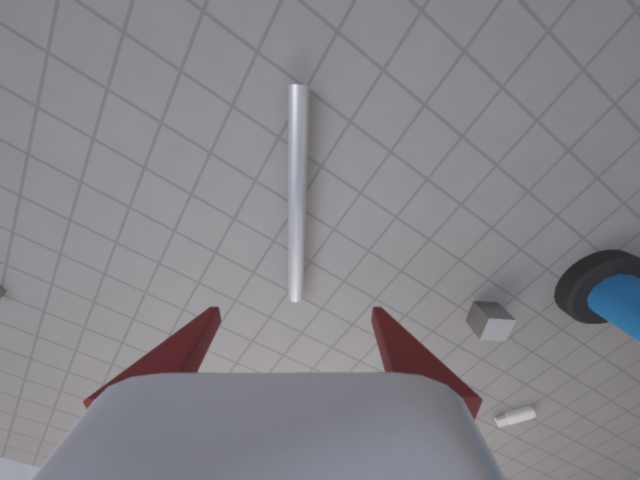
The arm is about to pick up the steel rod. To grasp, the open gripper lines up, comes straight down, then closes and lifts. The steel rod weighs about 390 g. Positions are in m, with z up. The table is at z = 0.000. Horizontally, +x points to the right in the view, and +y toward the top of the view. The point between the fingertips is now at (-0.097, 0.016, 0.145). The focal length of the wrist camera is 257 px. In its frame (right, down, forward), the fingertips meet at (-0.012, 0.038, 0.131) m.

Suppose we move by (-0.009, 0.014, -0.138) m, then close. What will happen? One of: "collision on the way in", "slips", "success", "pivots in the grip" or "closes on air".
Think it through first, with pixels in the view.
Open fingertips: (257, 207) and (336, 208)
Their height above the table: 0.007 m
Way in: clear.
The fingers overlap it by 0.011 m from their tips.
Width at the pads: 0.017 m
Once gripped, the pads press on it head-on.
Weight: about 390 g
Center of mass: (297, 209), 0.000 m horizontally from the middle of where it's gripped
The pads can hold that.
Answer: success

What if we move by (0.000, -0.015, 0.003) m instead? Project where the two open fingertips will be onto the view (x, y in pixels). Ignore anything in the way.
(223, 340) and (370, 340)

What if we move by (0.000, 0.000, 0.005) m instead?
(216, 320) and (373, 320)

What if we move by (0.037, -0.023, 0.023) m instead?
(290, 385) and (455, 384)

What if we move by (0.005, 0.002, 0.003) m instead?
(227, 314) and (382, 314)
